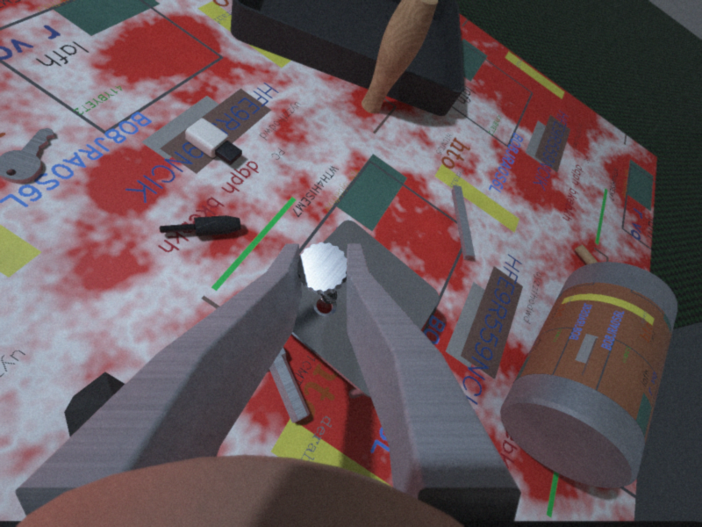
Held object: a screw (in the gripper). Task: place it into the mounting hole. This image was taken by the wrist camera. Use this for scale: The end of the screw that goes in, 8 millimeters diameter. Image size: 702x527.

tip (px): (329, 296)
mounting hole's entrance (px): (325, 304)
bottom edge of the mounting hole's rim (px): (324, 312)
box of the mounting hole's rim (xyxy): [316, 296, 333, 312]
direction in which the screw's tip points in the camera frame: [0.00, 0.32, 0.95]
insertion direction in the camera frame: [-0.33, 0.42, 0.84]
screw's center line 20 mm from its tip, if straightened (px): (341, 280)
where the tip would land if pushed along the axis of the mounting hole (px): (325, 301)
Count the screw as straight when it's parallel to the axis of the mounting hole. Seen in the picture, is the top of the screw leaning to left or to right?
left
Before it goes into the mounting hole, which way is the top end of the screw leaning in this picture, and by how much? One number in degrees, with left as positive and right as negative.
19°
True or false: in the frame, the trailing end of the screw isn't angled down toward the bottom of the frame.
False
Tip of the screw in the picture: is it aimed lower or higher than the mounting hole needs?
higher
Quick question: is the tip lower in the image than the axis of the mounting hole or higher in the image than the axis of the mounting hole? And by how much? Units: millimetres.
1.7 mm higher
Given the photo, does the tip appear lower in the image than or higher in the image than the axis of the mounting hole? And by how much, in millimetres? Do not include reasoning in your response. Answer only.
1.7 mm higher
